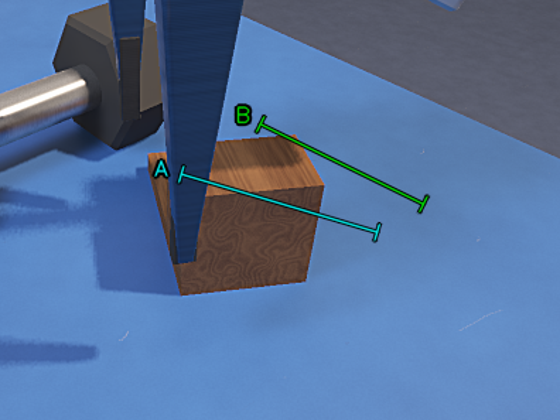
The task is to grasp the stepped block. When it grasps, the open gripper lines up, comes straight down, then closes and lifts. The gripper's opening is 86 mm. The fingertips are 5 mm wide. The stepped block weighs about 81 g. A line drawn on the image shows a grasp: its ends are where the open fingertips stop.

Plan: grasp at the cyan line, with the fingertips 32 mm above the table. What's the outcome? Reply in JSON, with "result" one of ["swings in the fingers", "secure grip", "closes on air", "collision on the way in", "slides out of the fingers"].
{"result": "slides out of the fingers"}
